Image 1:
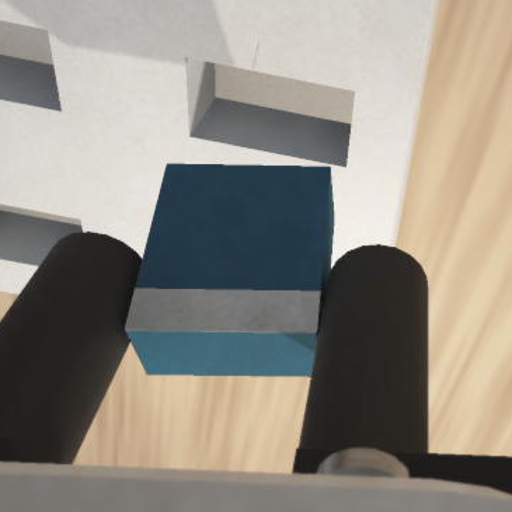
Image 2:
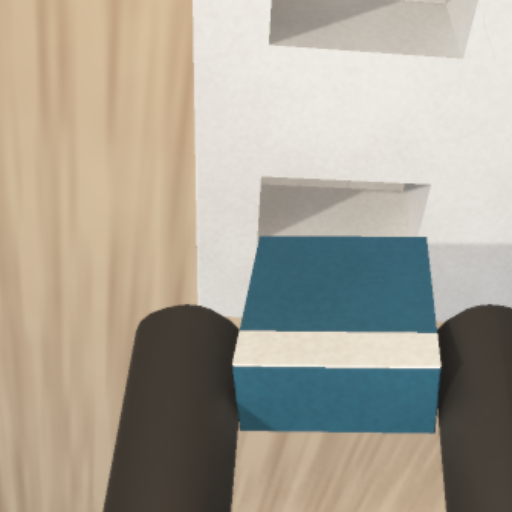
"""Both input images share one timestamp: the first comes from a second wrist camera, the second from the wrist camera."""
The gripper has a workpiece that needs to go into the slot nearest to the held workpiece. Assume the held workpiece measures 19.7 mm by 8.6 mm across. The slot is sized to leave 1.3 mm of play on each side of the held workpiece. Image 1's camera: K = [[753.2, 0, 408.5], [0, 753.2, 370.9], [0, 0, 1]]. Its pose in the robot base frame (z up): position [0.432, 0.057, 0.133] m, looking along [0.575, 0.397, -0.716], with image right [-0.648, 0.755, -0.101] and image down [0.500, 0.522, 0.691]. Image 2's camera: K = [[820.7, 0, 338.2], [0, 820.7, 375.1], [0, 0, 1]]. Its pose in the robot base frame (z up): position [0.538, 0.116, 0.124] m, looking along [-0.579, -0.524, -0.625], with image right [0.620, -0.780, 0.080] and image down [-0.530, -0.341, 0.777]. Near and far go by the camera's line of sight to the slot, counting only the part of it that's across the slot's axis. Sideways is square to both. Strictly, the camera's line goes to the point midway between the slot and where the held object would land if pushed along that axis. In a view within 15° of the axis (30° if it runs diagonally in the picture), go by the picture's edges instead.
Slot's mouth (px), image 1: [269, 114]
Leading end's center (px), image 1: [254, 190]
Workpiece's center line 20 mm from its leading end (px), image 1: [234, 318]
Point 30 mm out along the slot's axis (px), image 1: [203, 240]
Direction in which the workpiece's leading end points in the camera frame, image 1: [0.00, -0.84, 0.55]
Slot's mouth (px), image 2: [342, 214]
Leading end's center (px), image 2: [343, 267]
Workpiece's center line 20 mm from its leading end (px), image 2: [338, 369]
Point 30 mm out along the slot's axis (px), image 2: [364, 389]
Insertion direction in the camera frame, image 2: [-0.08, -0.78, 0.62]
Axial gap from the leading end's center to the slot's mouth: 13.8 mm
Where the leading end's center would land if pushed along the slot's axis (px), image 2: [334, 194]
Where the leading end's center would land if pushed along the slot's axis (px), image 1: [278, 138]

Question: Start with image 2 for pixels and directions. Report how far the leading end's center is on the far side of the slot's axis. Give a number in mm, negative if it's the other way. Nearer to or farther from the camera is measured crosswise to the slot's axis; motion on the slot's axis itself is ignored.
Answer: -3.5

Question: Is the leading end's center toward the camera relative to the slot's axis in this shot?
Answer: Yes

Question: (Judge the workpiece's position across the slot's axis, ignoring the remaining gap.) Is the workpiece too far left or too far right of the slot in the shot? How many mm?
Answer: Left, 0.7 mm

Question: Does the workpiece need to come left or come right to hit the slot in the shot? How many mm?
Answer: Right, 0.7 mm

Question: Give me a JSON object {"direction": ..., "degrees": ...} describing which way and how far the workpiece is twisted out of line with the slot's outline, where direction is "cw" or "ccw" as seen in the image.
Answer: {"direction": "ccw", "degrees": 7.1}

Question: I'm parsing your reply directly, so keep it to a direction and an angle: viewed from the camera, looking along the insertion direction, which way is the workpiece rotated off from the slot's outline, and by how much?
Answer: counterclockwise 7.1°

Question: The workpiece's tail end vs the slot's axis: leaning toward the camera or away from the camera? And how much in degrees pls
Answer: Toward, 13.2°

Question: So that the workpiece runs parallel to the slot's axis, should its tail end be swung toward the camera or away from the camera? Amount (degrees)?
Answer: Away, 13.2°

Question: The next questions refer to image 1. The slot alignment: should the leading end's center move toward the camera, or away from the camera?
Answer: Toward

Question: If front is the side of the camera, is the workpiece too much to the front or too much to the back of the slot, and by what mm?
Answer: Too much to the back, 2.5 mm.
